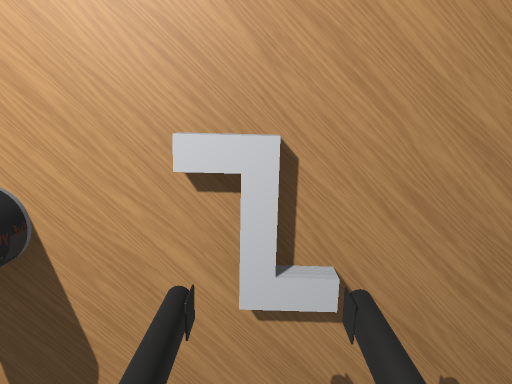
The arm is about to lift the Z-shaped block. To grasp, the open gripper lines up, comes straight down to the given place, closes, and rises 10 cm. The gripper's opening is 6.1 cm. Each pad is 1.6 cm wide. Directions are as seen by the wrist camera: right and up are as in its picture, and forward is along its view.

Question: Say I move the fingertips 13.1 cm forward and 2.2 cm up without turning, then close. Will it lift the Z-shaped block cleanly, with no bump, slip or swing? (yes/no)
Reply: yes

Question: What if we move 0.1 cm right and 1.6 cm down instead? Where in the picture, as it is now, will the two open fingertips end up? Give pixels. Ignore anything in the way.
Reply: (196, 340) and (345, 344)

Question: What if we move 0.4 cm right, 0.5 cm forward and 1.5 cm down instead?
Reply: (206, 333) and (350, 336)

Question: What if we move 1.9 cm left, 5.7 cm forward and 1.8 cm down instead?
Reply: (178, 301) and (285, 303)

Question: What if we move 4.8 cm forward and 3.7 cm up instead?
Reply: (209, 207) and (321, 209)
